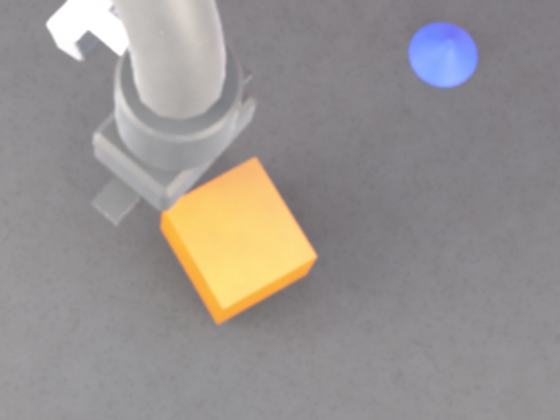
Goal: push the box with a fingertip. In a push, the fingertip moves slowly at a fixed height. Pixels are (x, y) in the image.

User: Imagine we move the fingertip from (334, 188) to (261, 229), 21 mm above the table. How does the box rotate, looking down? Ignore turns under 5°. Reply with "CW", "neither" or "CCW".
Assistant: neither

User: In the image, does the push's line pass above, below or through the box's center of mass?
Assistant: Through it

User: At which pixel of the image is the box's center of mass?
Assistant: (236, 241)
